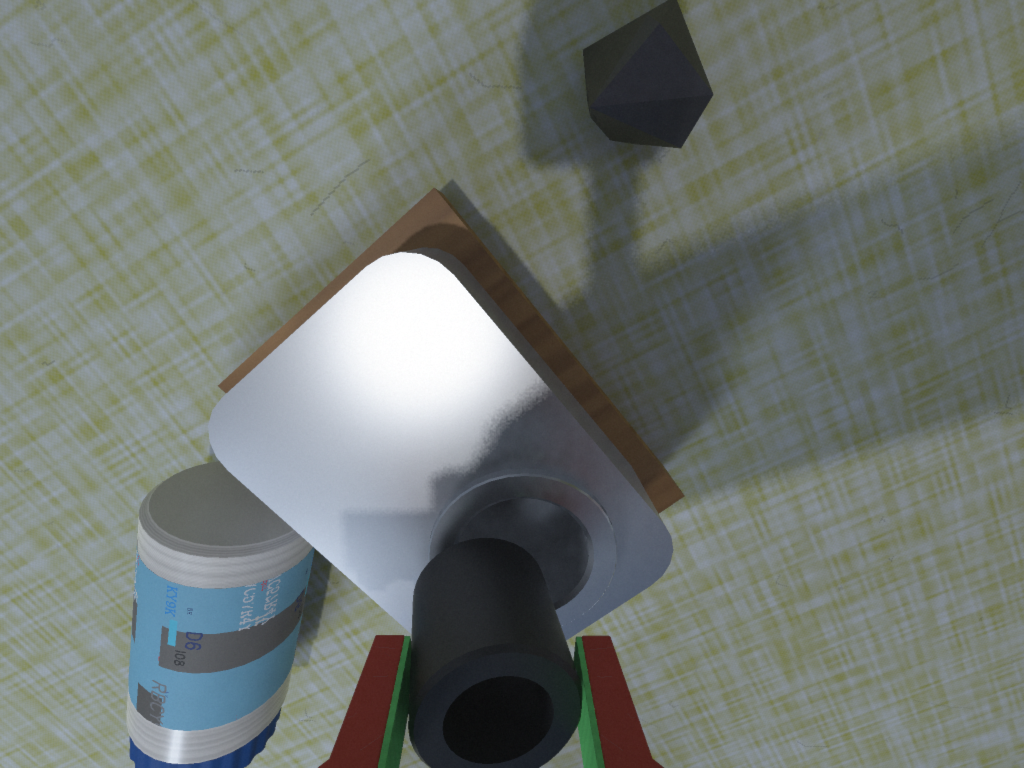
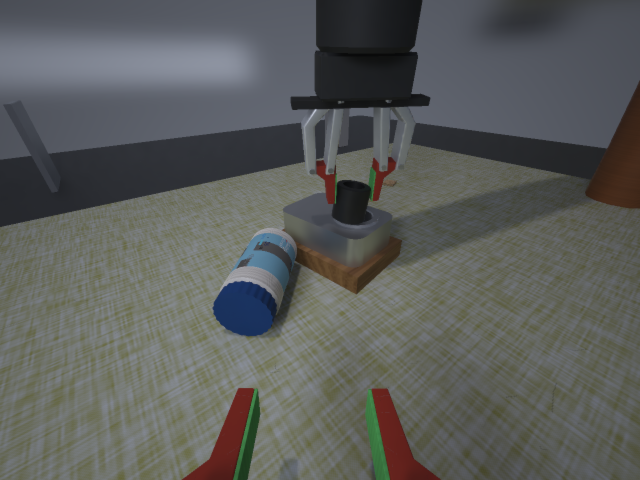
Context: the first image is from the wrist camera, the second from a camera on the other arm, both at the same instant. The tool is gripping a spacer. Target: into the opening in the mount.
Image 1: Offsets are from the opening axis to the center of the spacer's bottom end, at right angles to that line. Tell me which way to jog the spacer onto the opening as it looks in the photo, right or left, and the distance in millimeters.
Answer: Right, 10 millimeters
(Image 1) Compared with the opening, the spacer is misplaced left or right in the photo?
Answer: Left
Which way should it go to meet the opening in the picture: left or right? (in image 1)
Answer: Right
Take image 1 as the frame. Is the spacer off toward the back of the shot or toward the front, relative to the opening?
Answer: Toward the back
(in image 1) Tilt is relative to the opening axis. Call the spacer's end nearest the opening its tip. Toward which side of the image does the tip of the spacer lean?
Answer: Left
